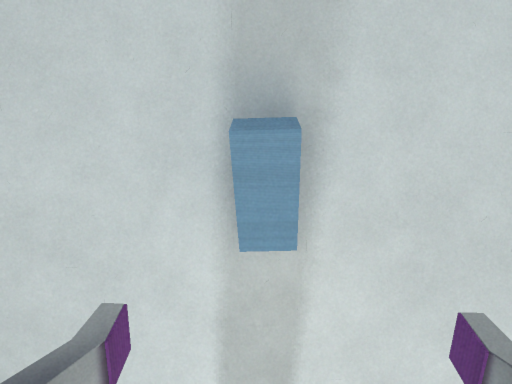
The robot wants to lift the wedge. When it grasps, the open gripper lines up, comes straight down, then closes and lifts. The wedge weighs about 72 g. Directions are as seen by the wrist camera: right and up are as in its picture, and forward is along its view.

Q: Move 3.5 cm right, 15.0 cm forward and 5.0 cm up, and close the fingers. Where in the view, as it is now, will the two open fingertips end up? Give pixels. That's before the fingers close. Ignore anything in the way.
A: [254, 174] and [401, 177]

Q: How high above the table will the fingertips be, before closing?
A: 1.5 cm

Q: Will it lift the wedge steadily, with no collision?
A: No.
